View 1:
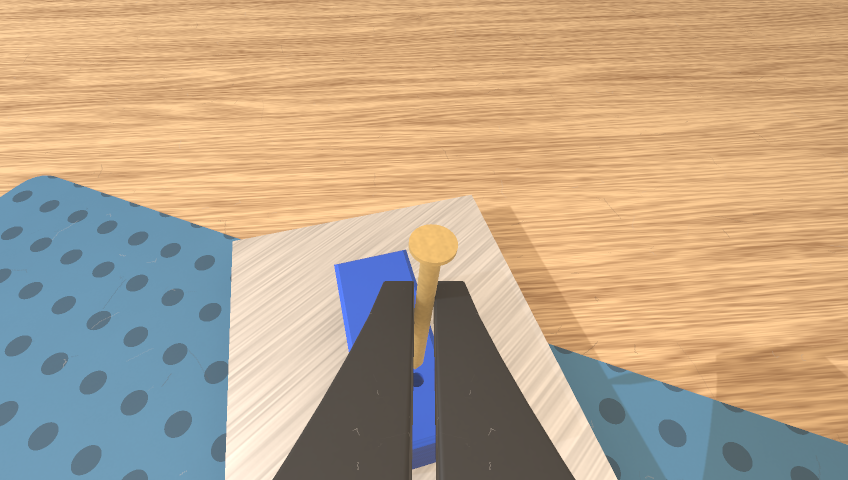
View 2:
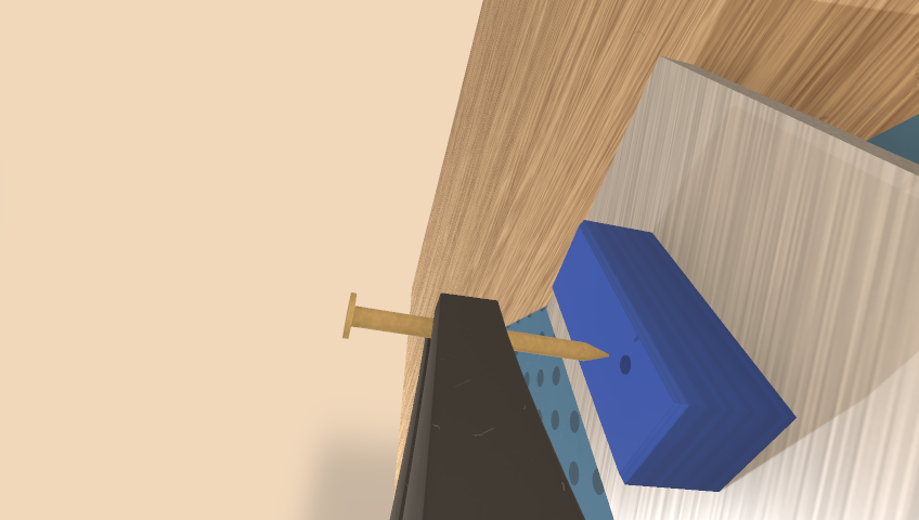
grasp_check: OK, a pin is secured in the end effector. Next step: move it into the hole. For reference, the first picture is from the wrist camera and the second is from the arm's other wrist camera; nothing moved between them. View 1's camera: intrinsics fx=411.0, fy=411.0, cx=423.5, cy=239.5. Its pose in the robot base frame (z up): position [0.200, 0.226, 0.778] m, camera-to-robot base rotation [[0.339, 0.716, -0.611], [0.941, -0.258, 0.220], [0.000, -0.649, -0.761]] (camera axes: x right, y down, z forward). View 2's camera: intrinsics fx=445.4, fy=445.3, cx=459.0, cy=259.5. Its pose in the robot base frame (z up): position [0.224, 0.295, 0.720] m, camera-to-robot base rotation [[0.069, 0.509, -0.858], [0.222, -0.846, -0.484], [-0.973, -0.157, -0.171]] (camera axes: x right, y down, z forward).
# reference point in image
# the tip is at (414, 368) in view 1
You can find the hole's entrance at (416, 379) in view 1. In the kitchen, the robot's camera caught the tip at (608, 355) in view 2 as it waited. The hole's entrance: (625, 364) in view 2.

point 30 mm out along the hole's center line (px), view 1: (414, 326)
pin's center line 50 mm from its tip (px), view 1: (430, 260)
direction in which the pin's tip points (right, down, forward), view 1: [-0.07, 0.63, 0.77]
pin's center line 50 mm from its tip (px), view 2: (374, 319)
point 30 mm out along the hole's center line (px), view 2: (488, 347)
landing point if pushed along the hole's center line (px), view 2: (622, 357)
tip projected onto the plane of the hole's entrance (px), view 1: (415, 373)
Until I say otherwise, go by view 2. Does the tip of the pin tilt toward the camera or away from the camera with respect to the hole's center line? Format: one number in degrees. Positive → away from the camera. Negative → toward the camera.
4.3
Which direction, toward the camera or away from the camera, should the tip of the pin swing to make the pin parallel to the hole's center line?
toward
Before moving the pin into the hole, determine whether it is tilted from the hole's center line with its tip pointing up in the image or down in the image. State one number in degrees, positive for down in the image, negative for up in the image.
1.1
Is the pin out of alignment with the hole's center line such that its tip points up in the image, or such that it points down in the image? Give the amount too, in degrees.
down, 1.1°
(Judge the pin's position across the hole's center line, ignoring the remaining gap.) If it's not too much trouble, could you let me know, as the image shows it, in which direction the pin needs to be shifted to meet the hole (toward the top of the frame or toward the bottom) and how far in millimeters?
Toward the bottom of the frame, 1.4 mm
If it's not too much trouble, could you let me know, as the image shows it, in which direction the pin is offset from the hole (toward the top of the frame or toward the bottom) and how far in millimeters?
Toward the top of the frame, 1.4 mm
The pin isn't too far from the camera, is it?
Yes, it is.
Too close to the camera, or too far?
Too far.
